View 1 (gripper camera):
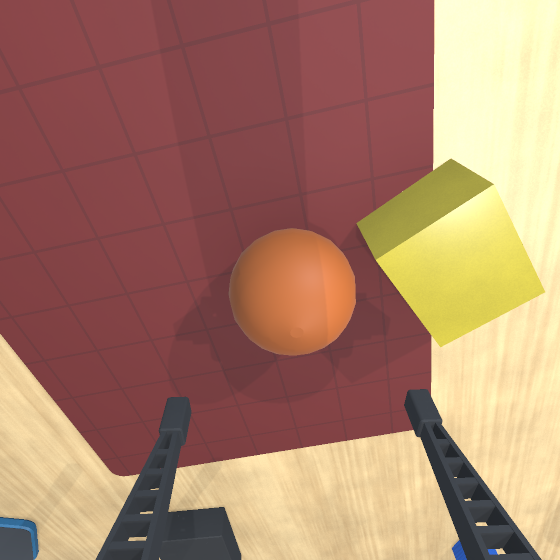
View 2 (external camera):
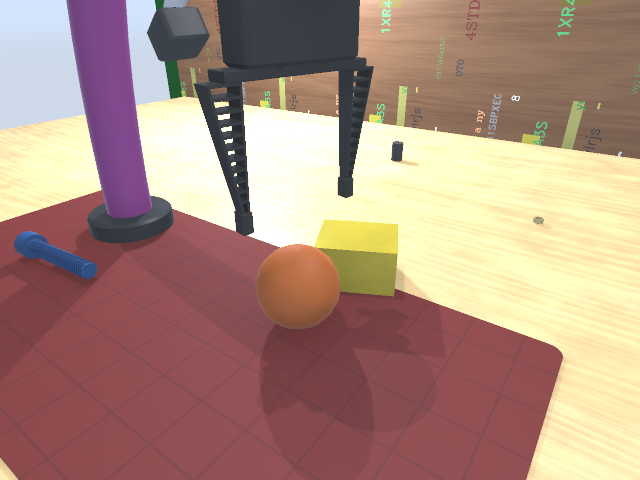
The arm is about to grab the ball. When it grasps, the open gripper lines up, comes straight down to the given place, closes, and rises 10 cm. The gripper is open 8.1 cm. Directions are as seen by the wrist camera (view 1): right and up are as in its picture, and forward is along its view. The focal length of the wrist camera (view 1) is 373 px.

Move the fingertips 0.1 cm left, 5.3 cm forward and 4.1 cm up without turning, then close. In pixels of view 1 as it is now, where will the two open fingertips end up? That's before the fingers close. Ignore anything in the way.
(213, 291) and (369, 287)

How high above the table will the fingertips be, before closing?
3.0 cm

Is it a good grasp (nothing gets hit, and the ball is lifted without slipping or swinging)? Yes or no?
Yes
